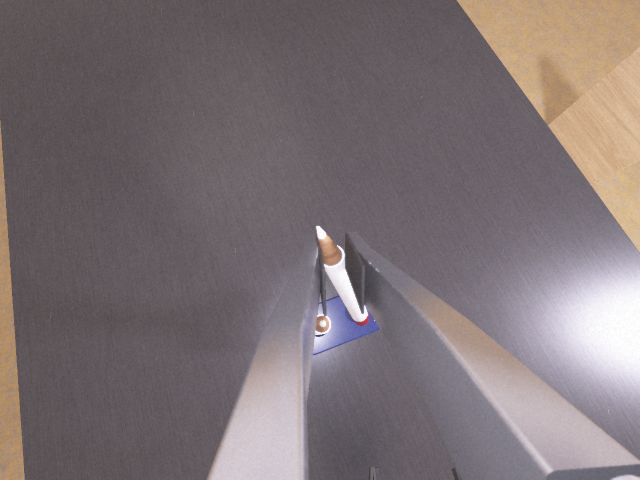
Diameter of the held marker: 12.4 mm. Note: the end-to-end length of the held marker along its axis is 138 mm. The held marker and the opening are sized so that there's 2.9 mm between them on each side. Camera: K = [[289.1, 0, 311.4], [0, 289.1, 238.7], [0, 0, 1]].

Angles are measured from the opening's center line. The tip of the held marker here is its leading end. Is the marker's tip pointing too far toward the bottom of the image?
Yes
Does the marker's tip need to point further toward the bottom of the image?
No
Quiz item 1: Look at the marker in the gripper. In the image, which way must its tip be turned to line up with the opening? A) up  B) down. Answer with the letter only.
A
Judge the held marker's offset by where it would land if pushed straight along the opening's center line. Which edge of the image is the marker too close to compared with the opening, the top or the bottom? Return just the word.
bottom
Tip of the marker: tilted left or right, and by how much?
Right by 16°
